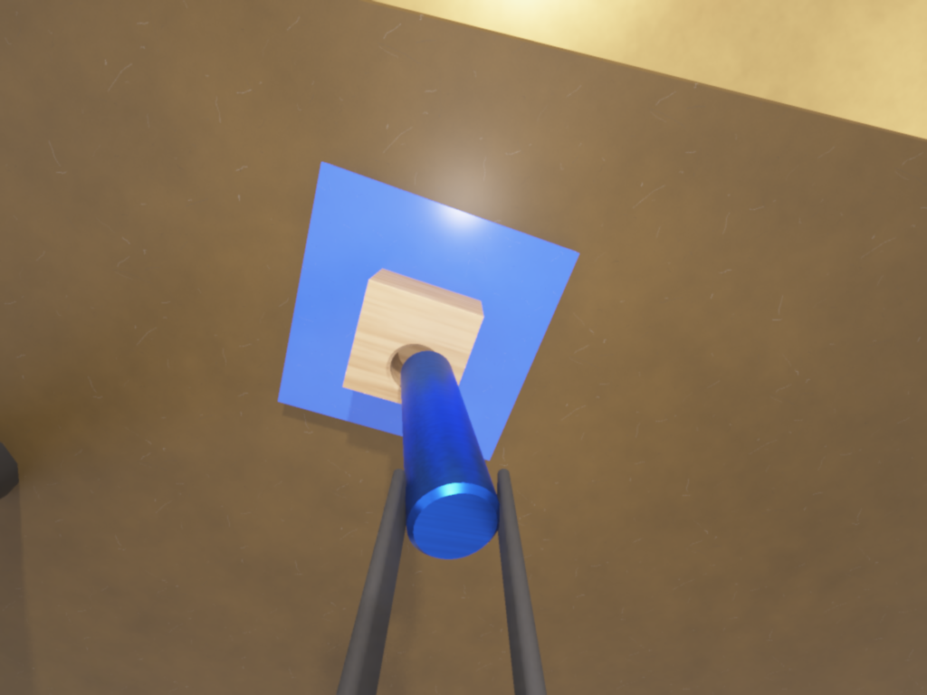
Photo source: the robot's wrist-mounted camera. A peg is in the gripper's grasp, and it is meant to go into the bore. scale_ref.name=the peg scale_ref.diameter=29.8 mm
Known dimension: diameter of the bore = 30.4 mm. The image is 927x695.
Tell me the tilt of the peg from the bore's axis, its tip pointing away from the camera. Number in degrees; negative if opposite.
3
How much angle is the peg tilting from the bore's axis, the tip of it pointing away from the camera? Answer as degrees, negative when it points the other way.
3
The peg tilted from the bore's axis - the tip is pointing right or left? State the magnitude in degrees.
9 deg left
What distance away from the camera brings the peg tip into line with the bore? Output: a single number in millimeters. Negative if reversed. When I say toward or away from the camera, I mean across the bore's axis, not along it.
2.3
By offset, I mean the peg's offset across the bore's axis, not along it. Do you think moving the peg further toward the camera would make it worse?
Yes
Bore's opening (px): (415, 371)
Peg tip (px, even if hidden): (426, 373)
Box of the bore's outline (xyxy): [389, 347, 441, 393]
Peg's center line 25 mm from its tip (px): (430, 393)
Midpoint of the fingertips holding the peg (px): (451, 493)
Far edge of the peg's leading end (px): (421, 393)
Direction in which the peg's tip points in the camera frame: [-0.17, -0.35, 0.92]
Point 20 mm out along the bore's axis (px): (411, 386)
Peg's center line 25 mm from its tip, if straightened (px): (422, 394)
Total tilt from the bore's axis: 10 deg
